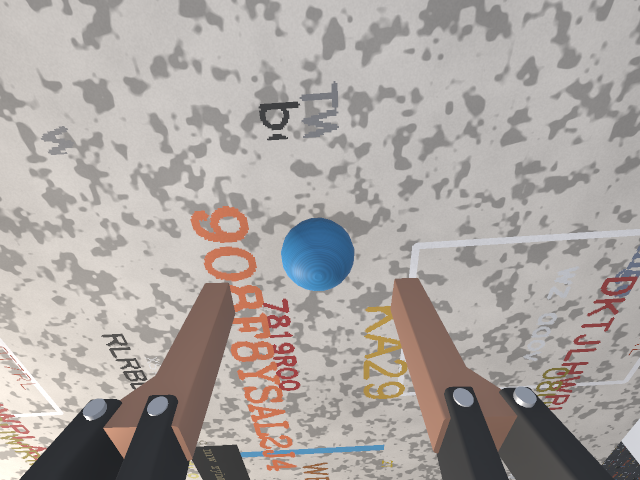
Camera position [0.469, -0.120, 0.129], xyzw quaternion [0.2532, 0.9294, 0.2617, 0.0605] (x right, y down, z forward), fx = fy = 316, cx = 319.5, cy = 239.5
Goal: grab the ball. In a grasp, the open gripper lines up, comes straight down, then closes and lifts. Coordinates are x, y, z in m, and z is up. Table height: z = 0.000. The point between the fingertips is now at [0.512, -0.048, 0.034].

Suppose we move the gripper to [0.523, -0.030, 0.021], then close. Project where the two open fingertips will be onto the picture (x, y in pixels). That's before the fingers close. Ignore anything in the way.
[244, 314] and [380, 310]

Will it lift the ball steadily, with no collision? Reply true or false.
false

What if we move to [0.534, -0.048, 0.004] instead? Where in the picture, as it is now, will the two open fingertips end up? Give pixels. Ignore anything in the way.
[210, 275] and [339, 272]

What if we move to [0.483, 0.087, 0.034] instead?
[423, 434] and [533, 431]

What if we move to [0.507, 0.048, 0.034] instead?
[354, 413] and [473, 410]
